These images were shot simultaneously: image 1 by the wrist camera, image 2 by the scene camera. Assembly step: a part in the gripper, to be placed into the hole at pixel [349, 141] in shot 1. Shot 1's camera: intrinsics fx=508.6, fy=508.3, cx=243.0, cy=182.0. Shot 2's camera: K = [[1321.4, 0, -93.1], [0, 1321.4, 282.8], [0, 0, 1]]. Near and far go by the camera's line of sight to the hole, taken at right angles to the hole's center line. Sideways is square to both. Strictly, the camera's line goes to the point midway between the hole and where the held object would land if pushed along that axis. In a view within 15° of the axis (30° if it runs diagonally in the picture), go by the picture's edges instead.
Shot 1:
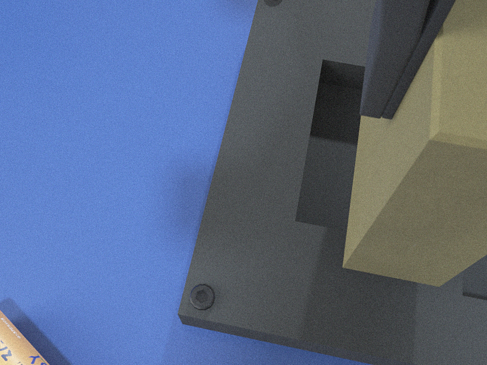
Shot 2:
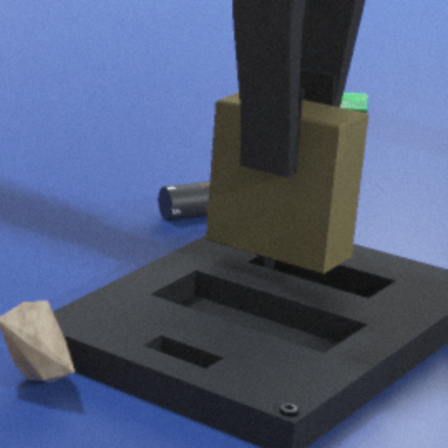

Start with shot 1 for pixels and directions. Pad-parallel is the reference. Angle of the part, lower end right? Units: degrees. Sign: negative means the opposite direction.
0.7
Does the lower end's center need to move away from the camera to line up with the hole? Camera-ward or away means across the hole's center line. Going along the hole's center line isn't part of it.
Yes
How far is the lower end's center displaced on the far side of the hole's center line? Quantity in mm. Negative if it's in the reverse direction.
-10.1
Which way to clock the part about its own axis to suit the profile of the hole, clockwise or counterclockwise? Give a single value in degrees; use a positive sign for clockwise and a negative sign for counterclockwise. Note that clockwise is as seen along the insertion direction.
0.0
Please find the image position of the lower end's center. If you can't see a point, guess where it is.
(397, 176)
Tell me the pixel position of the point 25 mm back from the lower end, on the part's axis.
(428, 129)
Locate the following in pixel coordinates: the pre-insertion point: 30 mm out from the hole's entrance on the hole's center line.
(374, 82)
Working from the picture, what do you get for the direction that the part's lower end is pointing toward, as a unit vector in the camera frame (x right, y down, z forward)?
[-0.01, 0.43, 0.90]
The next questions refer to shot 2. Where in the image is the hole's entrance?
(320, 271)
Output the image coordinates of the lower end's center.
(277, 249)
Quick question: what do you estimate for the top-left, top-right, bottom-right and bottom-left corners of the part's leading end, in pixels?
(208, 240), (235, 226), (348, 258), (322, 274)
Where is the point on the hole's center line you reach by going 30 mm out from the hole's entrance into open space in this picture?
(326, 208)
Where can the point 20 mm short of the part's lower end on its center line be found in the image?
(281, 207)
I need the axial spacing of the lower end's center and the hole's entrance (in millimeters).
10.5
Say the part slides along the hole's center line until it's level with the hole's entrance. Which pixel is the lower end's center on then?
(275, 270)
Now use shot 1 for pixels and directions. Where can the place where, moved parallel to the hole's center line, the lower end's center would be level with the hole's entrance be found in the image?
(387, 191)
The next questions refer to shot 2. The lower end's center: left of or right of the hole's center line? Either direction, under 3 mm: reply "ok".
Left
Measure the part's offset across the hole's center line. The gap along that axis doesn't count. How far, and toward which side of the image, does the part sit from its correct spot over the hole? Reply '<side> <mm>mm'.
left 19.3mm
